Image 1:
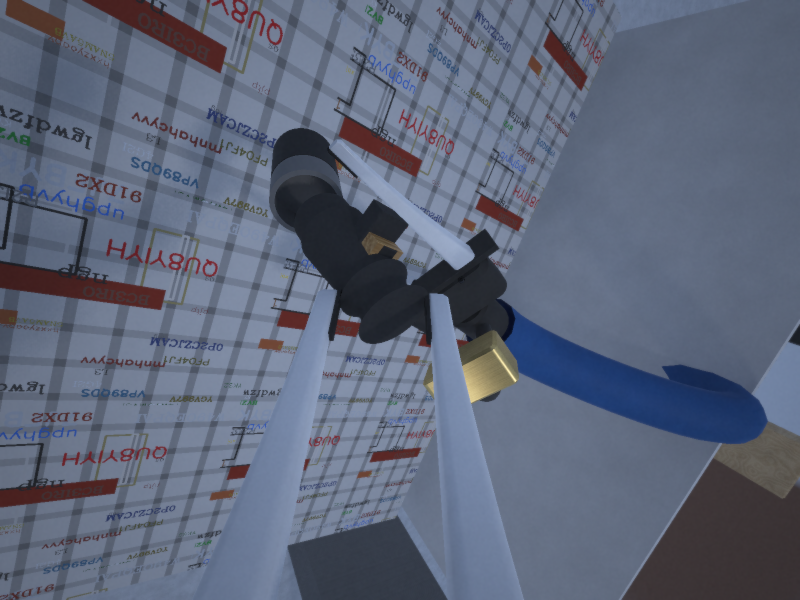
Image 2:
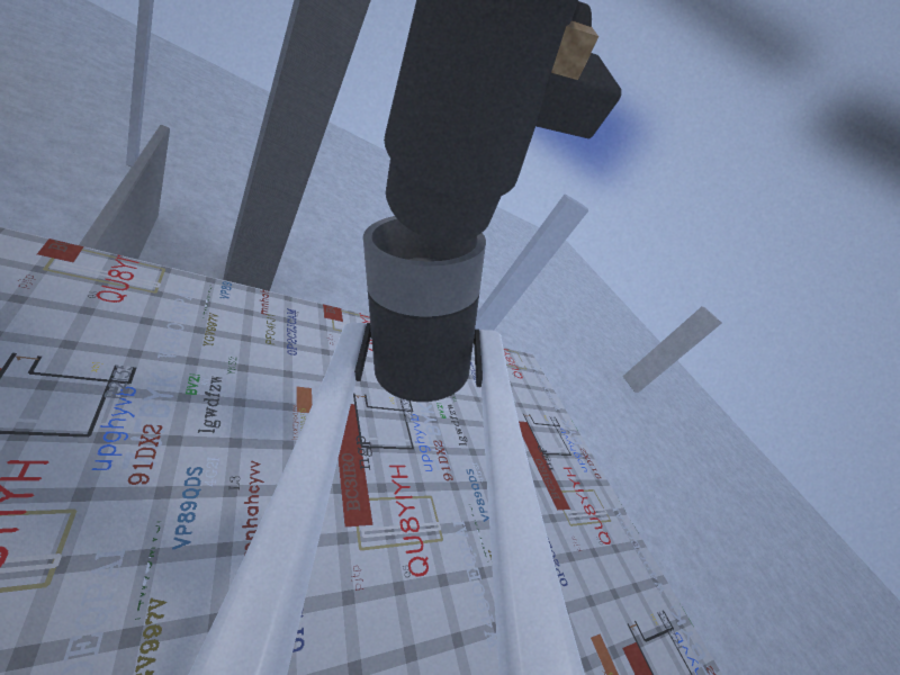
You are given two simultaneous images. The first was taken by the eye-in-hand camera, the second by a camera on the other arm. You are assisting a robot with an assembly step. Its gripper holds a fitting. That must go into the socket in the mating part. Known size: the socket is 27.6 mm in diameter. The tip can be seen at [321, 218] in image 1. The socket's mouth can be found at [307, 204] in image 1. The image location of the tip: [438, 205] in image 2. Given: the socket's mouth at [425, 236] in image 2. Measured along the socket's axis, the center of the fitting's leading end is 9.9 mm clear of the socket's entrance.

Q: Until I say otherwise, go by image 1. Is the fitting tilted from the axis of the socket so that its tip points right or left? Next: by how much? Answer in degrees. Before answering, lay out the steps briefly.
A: Tip at [321, 218]
50 mm back along its center line: [380, 296]
If it were straight, that would be at [331, 301]
The difference has a component of 50.2 px right
At about 2.93 px/mm, that's 50.2 / 2.93 = 17.1 mm
Its tail end leans asin(17.1 / 50) = 20° that way, so its tip points left
=> Left, 20 degrees
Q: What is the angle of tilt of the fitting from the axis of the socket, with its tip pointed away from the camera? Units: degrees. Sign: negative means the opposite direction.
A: -4
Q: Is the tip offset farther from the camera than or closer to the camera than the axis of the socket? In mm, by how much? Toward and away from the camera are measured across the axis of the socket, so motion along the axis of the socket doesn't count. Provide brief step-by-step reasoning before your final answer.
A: Image 1: tip at [321, 218], socket at [307, 204]
Image 2: tip at [438, 205], socket at [425, 236]
Let g be the gap along the axis, d the offset away from image 1's camera, and s the offset to the right in image 1
s ≈ 5.6 mm
In image 1 it looks 5.7 mm out along the axis: 0.5 g + 0.87 d - 0.03 s = 5.7
In image 2 it looks 7.1 mm out along the axis: 0.91 g - 0.28 d - 0.3 s = 7.1
Solving: g = 10.0 mm, d = 1.0 mm
=> Farther, 1.0 mm
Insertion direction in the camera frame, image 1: [-0.22, -0.71, 0.67]
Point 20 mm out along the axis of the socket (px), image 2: [427, 154]
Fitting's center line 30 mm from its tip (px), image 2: [479, 65]
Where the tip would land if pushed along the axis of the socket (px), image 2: [437, 245]
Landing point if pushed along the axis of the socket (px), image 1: [320, 206]
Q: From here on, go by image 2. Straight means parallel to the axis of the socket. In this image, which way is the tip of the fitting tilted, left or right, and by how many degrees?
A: Left, 11 degrees
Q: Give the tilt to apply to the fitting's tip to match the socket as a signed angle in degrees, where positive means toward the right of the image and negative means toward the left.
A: +11°
